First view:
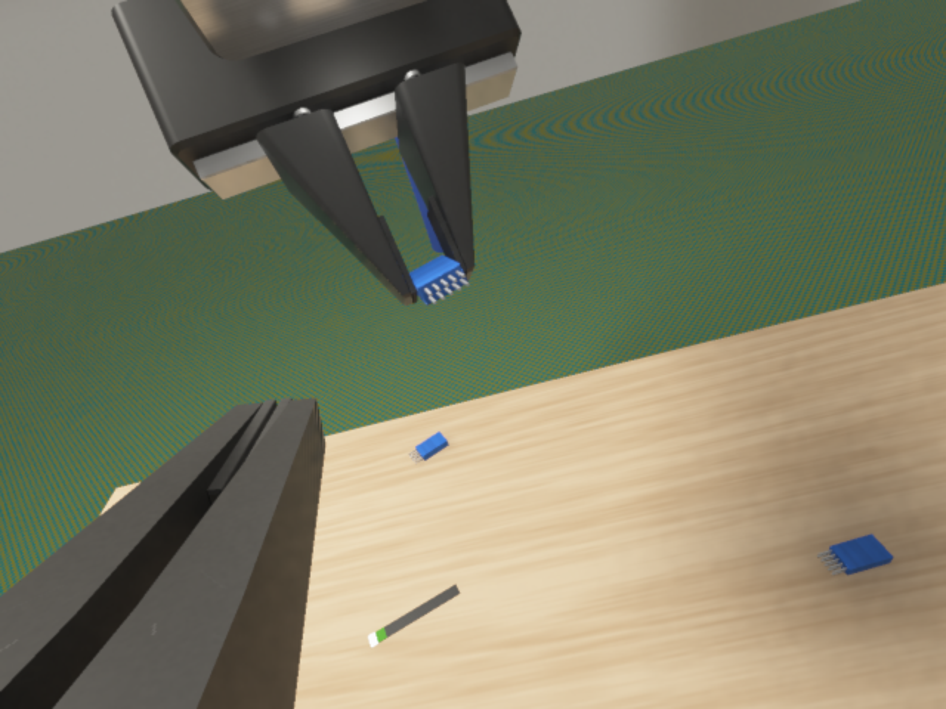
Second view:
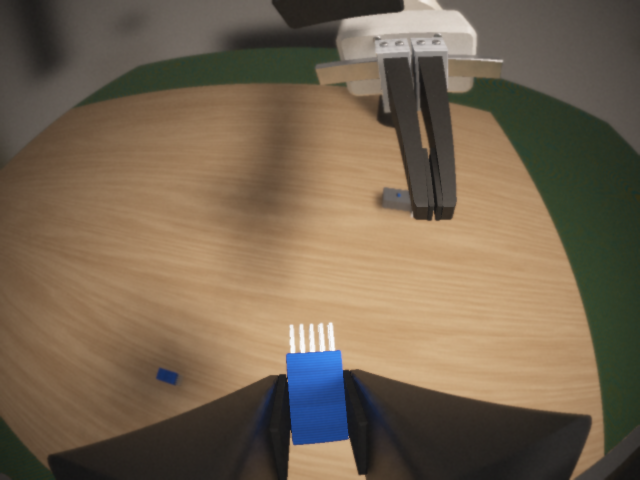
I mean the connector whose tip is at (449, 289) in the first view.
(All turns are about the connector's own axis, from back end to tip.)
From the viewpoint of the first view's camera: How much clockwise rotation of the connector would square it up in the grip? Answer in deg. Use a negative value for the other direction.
7
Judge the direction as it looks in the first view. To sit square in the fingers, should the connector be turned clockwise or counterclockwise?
clockwise
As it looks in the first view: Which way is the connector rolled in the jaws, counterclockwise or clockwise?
counterclockwise
